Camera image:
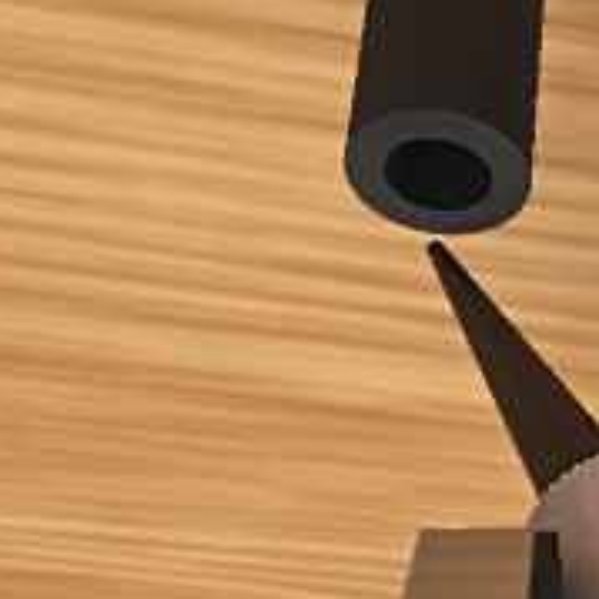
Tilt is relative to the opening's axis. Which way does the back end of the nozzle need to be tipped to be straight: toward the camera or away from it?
The back end needs to be tipped away from the camera.
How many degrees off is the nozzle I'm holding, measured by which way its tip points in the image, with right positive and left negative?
-25°
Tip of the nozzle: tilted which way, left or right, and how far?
25° to the left
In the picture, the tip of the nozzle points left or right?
left
